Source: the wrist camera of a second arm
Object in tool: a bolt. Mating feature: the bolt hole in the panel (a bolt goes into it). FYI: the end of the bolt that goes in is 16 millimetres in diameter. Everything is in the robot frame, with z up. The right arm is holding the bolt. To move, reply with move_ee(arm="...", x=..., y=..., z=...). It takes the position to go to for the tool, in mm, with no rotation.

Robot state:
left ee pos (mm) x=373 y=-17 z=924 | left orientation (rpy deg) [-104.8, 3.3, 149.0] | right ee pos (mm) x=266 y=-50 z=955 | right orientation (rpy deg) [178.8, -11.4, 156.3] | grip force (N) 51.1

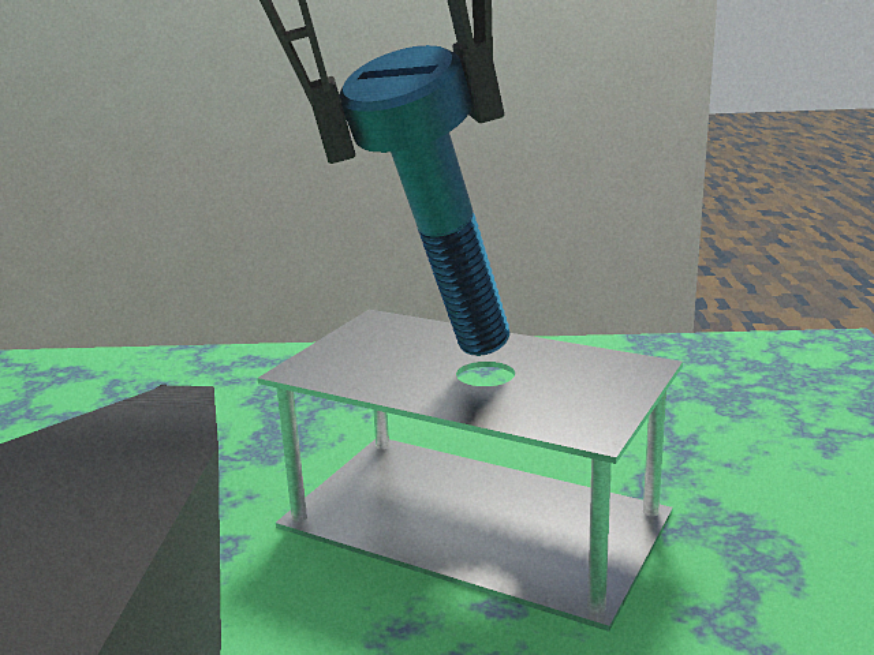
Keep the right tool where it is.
move_ee(arm="right", x=266, y=-50, z=955)
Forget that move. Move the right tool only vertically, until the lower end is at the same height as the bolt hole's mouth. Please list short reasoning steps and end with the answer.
Now at x=266 y=-50 z=955
Move by x=0 y=0 z=-10
x: 266 + 0 = 266
y: -50 + 0 = -50
z: 955 - 10 = 945
So: move_ee(arm="right", x=266, y=-50, z=945)
